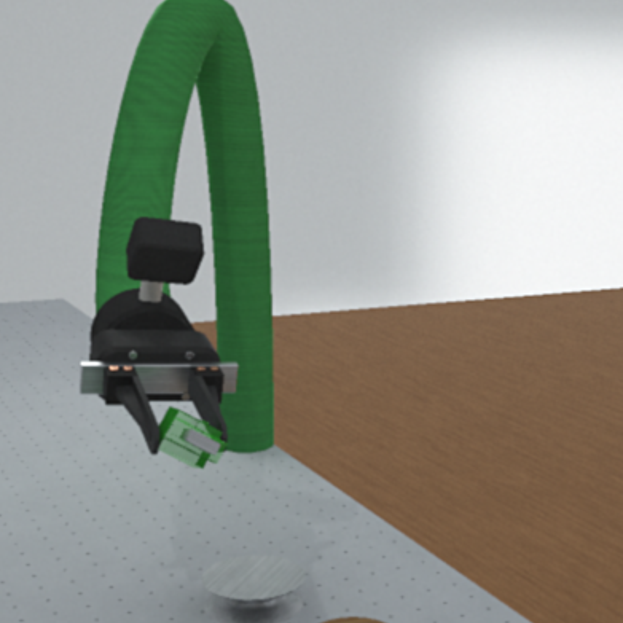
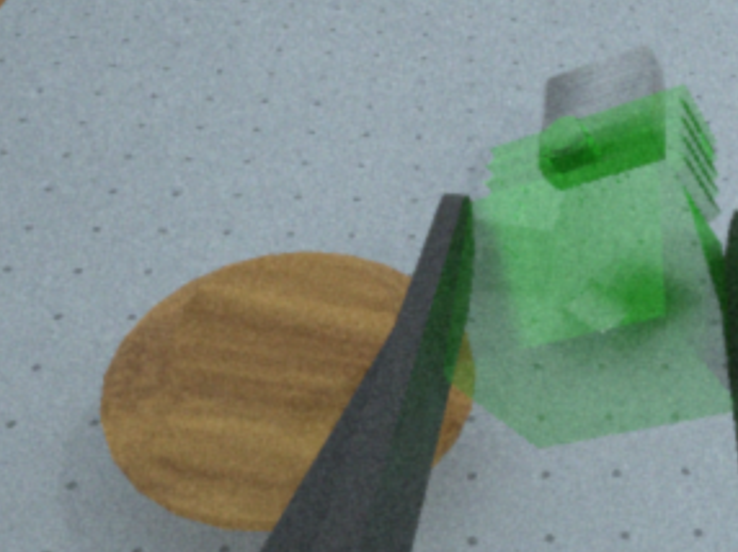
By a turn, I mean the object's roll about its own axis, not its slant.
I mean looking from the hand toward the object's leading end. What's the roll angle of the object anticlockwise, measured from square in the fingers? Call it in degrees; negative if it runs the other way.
29

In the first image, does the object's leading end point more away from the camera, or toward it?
toward

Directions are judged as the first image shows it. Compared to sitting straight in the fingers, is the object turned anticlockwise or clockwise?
clockwise

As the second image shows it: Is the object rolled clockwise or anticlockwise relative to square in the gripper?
anticlockwise

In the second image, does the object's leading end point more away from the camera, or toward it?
away

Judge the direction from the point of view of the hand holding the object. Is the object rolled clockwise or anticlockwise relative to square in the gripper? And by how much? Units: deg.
29° anticlockwise
